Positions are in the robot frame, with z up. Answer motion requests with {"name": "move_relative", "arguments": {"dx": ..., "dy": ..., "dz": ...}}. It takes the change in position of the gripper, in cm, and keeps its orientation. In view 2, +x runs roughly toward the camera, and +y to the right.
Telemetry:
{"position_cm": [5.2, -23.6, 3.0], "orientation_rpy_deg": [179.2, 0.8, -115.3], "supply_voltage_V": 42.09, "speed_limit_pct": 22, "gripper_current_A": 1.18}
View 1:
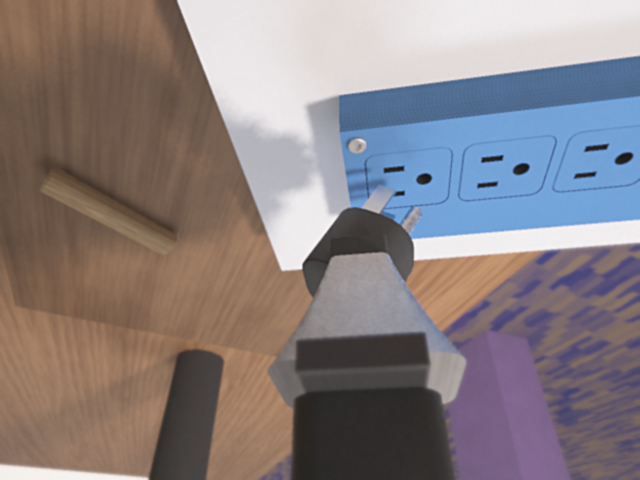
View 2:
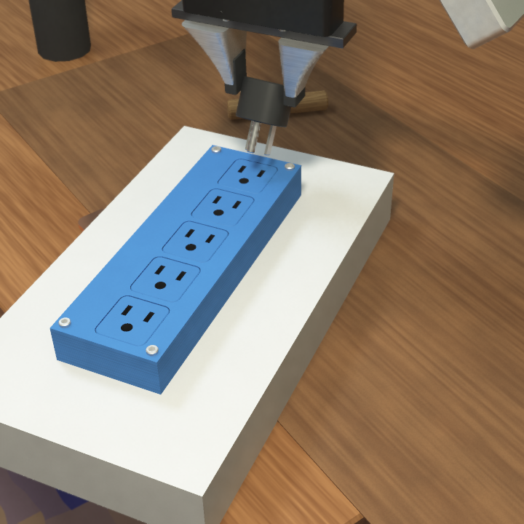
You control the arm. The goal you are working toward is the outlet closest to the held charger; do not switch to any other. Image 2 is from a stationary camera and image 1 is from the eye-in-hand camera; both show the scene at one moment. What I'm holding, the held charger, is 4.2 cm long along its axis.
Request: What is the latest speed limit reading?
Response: 22%

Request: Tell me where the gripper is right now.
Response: [5.2, -23.6, 3.0]

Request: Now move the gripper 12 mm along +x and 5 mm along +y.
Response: {"name": "move_relative", "arguments": {"dx": 1.2, "dy": 0.5, "dz": 0.0}}
